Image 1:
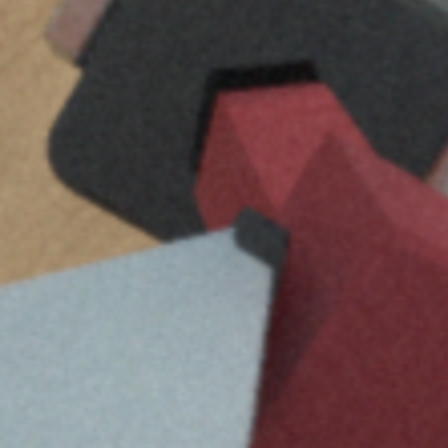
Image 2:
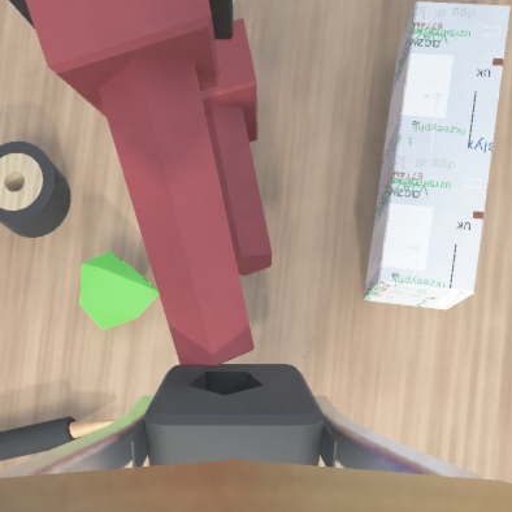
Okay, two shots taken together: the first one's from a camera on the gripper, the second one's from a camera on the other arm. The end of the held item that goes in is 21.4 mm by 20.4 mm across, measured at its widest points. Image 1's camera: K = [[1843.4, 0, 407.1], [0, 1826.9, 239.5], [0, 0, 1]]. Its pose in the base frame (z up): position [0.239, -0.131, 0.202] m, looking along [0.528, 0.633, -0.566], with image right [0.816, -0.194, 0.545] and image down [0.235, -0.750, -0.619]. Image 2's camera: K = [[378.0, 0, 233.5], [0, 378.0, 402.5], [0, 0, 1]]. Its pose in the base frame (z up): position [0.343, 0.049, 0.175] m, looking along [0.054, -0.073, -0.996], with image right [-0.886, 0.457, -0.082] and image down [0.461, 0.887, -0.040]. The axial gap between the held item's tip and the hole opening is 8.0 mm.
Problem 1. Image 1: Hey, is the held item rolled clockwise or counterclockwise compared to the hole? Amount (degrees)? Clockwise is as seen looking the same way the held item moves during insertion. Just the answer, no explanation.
Clockwise, 1°
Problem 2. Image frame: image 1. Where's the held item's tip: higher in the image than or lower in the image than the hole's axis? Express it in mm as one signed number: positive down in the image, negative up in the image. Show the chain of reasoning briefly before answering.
Tip at (276, 157), hole at (267, 134)
Gap along the axis ≈ 8.0 mm
Pushed straight in, it lands at (279, 145)
Its miss has a component of 11.0 px down in the image
Scale that way ≈ 7.5 px/mm
Offset = 11.0 / 7.5 = 1.5 mm
So: 1.5
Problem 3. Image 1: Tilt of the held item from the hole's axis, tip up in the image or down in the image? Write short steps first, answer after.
Tip at (276, 157)
50 mm back along its center line: (350, 293)
If it were straight, that would be at (249, 250)
The difference has a component of 46.7 px down in the image
At about 9.56 px/mm, that's 46.7 / 9.56 = 4.9 mm
Its tail end leans asin(4.9 / 50) = 6° that way, so its tip points up in the image
So: Up
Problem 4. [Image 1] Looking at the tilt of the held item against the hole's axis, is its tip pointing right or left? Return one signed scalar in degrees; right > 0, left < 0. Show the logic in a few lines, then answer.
Tip at (276, 157)
50 mm back along its center line: (350, 293)
If it were straight, that would be at (249, 250)
The difference has a component of 99.7 px right
At about 9.96 px/mm, that's 99.7 / 9.96 = 10.0 mm
Its tail end leans asin(10.0 / 50) = 12° that way, so its tip points left
So: -12
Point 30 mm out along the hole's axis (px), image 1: (251, 180)
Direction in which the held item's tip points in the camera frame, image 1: [-0.22, -0.32, 0.92]
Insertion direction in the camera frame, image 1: [-0.02, -0.23, 0.97]
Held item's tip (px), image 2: (218, 354)
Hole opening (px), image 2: (225, 381)
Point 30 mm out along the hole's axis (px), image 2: (224, 273)
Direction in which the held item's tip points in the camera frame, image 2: [0.22, 0.89, 0.39]
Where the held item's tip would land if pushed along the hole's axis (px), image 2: (218, 380)
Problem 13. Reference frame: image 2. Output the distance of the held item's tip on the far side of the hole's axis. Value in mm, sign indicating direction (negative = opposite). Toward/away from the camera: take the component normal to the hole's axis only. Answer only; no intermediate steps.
0.5
